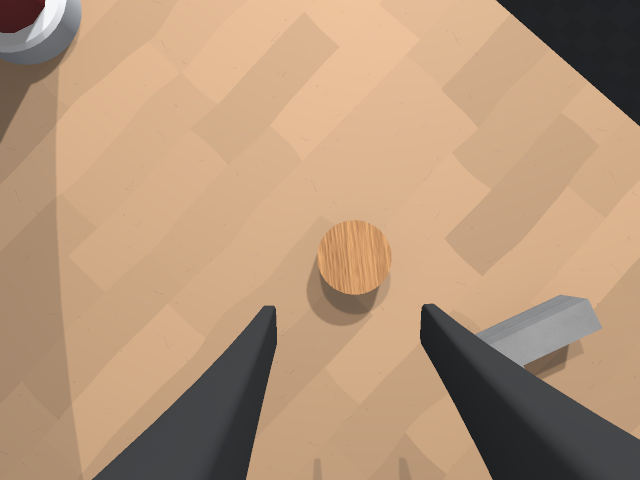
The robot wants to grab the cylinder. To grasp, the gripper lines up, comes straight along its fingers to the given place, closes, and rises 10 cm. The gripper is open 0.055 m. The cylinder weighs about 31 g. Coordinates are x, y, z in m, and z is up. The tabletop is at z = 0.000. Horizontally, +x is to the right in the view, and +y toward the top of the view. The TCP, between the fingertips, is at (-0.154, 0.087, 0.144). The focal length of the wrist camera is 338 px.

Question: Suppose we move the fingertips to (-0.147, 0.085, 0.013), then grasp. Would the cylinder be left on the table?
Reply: Yes
